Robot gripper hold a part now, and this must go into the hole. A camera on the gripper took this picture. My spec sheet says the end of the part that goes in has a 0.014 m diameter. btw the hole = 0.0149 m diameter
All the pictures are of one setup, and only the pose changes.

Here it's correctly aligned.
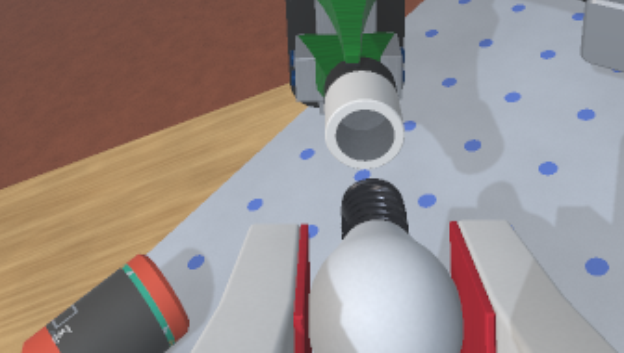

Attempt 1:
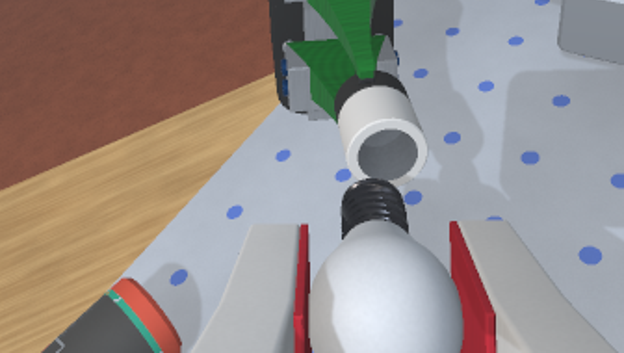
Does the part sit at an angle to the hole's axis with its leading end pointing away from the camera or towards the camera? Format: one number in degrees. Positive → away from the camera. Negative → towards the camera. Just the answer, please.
3.4
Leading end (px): x=372, y=203
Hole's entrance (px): x=387, y=155

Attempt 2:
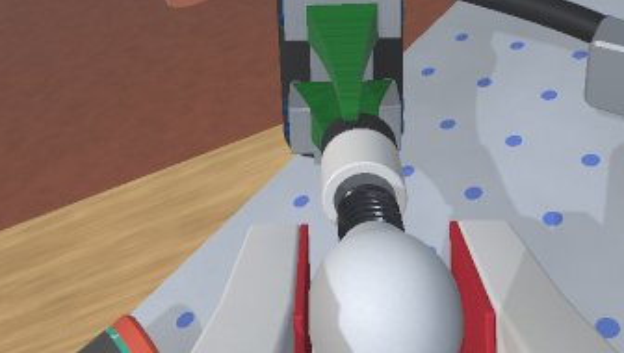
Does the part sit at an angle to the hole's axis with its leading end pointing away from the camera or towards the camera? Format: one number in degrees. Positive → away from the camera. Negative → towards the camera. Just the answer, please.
2.8
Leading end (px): x=367, y=210
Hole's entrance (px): x=364, y=200

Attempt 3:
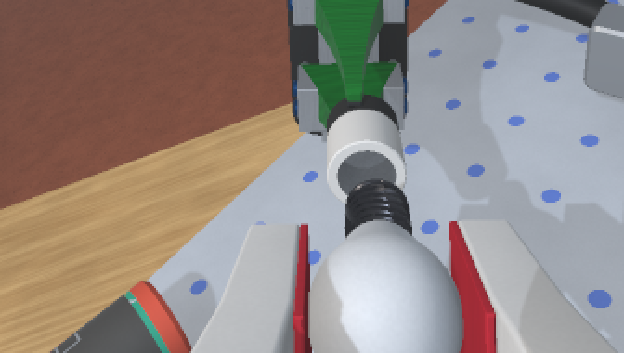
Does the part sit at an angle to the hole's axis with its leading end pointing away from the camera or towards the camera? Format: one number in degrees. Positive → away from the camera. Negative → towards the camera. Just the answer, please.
0.9
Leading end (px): x=376, y=205
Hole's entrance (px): x=366, y=176

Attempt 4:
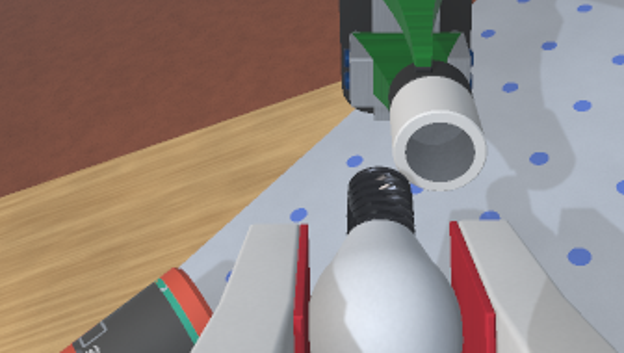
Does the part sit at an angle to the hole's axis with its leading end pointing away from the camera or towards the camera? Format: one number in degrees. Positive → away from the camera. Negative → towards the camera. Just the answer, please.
-11.7
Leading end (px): x=379, y=187
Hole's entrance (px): x=440, y=152
